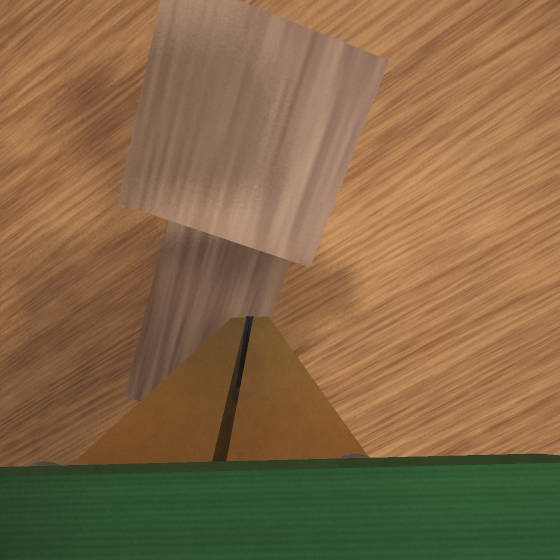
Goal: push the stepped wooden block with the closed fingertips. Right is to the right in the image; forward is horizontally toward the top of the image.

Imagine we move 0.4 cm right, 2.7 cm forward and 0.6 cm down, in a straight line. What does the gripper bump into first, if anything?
The stepped wooden block
